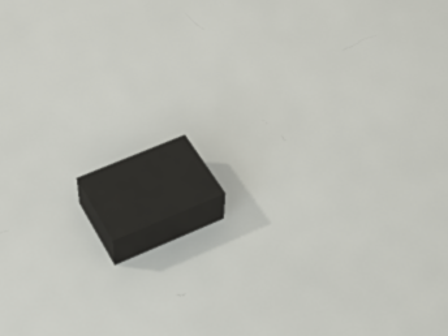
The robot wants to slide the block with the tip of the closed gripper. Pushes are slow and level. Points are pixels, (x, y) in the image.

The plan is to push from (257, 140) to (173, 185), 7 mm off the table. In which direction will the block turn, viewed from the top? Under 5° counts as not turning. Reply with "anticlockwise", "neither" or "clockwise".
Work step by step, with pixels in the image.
In the image, it goes mostly left.
The center of mass is at (150, 198).
The push's line passes through the center of mass.
Pushing left, through the center of mass, slides it with almost no turn.
Answer: neither
